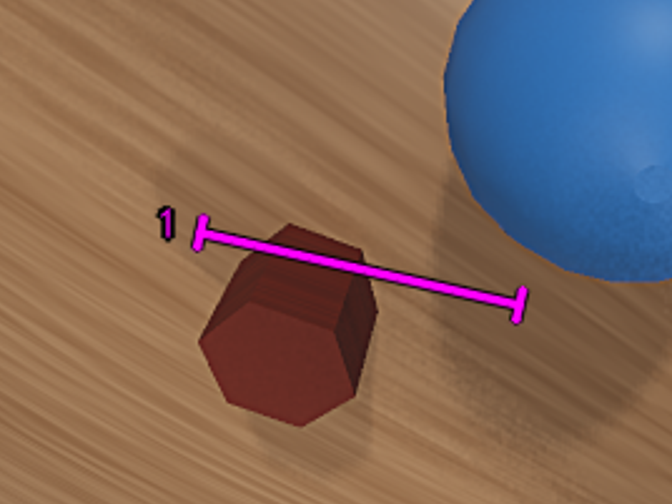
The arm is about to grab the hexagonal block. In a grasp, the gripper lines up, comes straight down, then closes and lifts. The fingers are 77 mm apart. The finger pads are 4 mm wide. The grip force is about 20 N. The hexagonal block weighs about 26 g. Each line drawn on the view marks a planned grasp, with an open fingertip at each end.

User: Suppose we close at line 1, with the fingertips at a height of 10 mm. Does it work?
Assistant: No
